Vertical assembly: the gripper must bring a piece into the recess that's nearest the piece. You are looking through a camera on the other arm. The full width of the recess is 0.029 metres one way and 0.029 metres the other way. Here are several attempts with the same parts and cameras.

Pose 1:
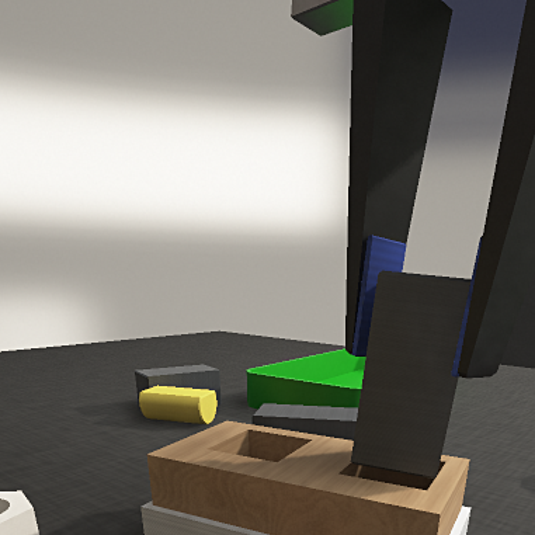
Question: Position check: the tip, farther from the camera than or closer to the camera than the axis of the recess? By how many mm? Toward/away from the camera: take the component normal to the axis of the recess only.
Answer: 2 mm farther

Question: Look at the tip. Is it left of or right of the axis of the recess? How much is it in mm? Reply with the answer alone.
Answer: 1 mm right

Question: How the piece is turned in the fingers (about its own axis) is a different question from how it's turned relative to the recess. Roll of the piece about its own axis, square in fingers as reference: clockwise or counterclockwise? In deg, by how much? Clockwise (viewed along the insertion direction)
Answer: 30 degrees counterclockwise

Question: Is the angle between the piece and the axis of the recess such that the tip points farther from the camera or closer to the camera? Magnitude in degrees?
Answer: 3 degrees closer

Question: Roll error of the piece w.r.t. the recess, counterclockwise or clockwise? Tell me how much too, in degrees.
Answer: 9 degrees counterclockwise

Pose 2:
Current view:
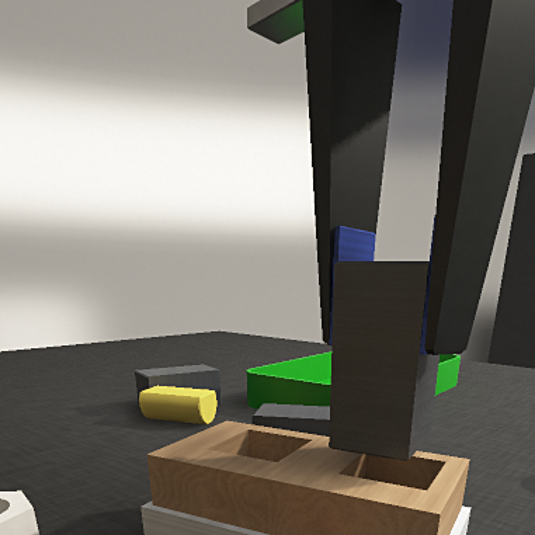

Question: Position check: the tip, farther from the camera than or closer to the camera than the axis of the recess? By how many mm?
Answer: 7 mm farther

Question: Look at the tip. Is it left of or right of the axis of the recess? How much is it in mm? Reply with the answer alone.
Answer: 5 mm left

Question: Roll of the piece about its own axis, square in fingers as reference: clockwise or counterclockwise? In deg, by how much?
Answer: 19 degrees counterclockwise

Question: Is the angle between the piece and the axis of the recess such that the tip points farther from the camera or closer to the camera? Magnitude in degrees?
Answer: 0 degrees

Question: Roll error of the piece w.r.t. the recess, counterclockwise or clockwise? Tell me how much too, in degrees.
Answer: 1 degree clockwise

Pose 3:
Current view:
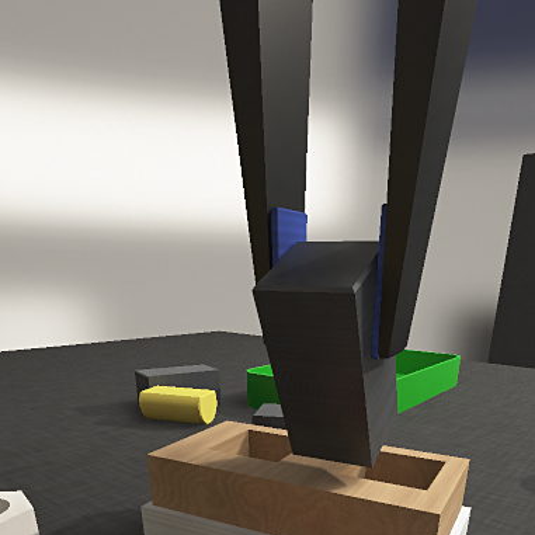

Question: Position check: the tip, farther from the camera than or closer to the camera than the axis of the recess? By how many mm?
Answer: 0 mm

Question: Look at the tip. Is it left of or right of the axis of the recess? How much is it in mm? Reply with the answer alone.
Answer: 17 mm left

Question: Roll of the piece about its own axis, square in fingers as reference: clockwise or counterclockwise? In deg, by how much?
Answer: 0 degrees

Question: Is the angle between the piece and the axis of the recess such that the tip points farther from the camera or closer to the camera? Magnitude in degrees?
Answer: 24 degrees farther

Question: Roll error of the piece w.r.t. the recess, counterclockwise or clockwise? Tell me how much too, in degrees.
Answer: 0 degrees

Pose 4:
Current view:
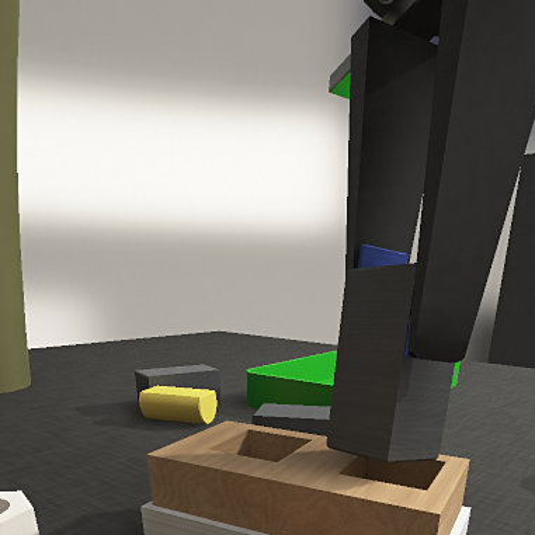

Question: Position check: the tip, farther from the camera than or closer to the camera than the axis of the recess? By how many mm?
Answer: 3 mm farther

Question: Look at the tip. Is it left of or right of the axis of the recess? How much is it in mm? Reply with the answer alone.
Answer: 5 mm left

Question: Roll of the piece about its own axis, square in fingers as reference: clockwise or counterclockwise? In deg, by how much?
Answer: 19 degrees counterclockwise

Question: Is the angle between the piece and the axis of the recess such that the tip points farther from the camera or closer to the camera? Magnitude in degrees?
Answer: 10 degrees closer

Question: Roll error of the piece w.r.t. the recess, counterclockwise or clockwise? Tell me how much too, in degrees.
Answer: 24 degrees clockwise

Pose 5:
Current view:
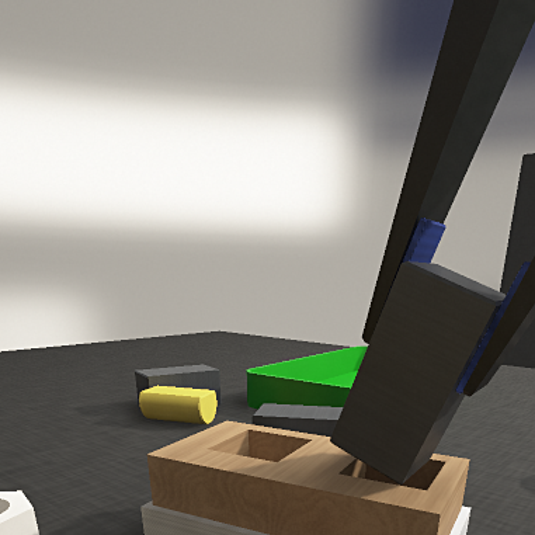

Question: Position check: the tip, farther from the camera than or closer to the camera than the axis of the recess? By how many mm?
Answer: 1 mm farther

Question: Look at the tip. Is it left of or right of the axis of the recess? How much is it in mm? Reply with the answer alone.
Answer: 5 mm left

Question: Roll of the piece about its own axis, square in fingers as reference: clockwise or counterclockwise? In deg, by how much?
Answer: 0 degrees

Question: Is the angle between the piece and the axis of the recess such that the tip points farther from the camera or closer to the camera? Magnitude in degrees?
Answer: 7 degrees farther

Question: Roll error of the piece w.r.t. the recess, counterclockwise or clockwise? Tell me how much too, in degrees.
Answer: 5 degrees clockwise

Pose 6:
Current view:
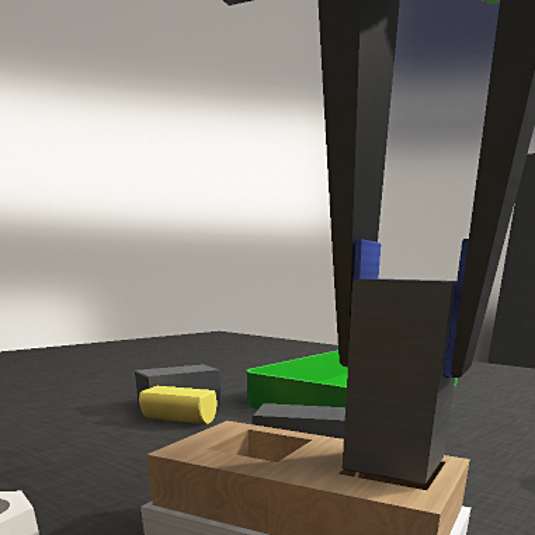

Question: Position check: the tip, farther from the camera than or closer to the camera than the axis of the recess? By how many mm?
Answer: 0 mm

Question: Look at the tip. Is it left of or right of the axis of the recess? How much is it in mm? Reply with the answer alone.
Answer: 0 mm

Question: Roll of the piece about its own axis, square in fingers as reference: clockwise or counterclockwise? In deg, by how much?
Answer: 0 degrees

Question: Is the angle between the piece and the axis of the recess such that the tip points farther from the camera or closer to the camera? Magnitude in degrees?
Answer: 0 degrees

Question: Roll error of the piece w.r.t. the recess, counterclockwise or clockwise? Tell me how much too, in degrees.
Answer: 0 degrees

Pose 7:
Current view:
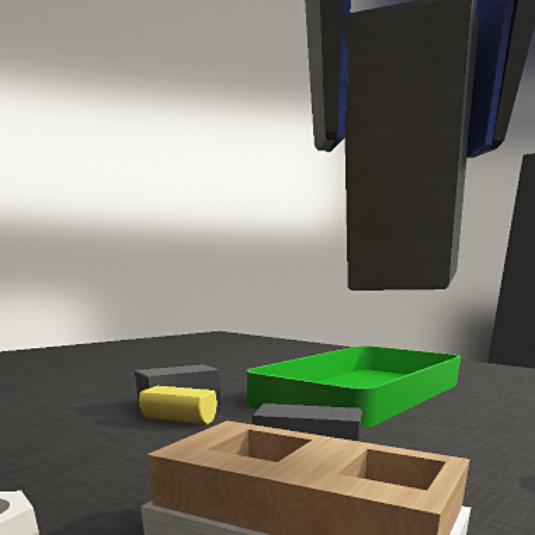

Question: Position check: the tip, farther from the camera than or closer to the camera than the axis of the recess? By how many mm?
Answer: 1 mm farther

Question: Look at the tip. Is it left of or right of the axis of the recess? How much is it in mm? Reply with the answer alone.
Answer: 2 mm left

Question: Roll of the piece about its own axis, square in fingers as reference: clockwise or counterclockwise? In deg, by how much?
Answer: 26 degrees clockwise

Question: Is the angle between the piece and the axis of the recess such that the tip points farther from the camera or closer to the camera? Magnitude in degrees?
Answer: 8 degrees farther

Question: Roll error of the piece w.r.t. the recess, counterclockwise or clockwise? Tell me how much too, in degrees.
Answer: 7 degrees counterclockwise

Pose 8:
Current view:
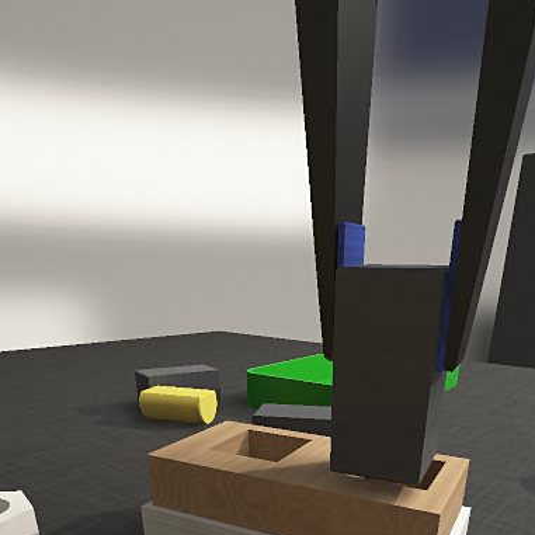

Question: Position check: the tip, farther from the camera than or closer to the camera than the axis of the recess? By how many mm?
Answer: 9 mm closer

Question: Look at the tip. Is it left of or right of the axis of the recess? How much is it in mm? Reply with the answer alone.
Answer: 3 mm left

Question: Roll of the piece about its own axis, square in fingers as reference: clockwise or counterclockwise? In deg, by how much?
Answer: 0 degrees

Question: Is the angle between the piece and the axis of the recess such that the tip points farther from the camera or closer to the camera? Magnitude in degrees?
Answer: 2 degrees farther

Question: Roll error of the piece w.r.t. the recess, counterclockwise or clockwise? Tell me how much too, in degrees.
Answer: 2 degrees counterclockwise
